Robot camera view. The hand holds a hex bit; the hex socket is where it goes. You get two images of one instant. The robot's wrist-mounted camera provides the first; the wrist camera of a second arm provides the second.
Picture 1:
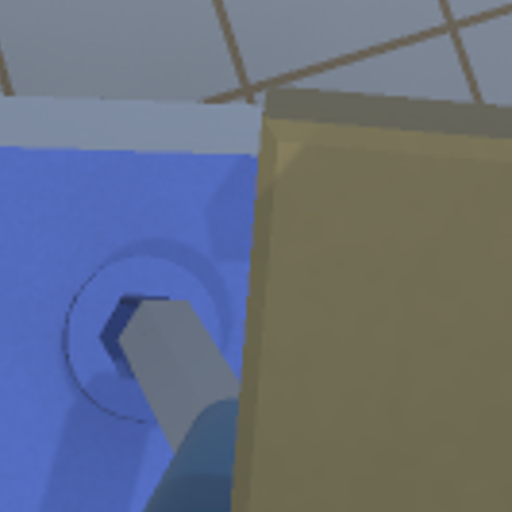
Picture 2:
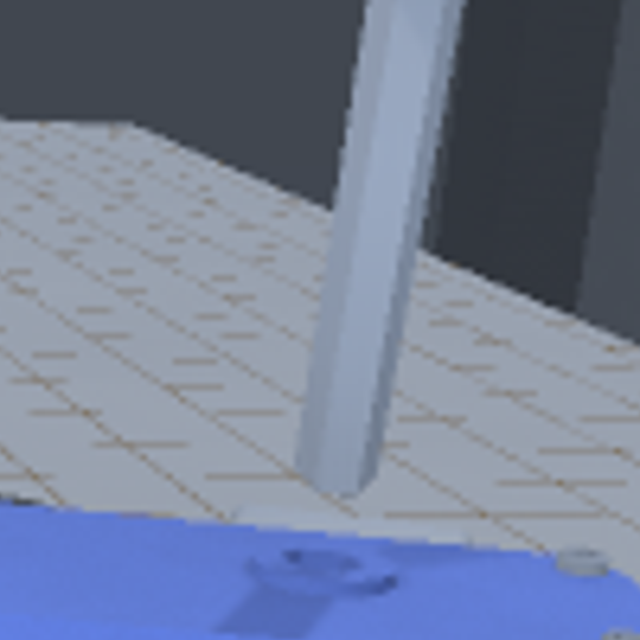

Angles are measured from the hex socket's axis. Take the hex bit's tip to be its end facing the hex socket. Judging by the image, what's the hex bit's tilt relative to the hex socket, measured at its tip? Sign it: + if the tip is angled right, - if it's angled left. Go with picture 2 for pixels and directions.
-2.1°
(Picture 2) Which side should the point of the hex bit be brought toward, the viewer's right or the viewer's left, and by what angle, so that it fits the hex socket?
The viewer's right, 2.1°
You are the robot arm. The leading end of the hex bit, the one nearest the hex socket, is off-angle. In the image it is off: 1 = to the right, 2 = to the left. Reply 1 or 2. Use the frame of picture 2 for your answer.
2
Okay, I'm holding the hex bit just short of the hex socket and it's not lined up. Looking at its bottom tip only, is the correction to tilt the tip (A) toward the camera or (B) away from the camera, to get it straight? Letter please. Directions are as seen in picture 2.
A
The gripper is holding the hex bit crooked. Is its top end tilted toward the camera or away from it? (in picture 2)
toward
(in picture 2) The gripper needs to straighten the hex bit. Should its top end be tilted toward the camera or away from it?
away
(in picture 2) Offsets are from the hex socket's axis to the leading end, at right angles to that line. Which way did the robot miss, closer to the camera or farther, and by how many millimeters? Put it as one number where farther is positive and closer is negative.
-1 mm
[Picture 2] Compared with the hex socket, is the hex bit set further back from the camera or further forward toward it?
Further forward
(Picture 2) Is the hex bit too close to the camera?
Yes.
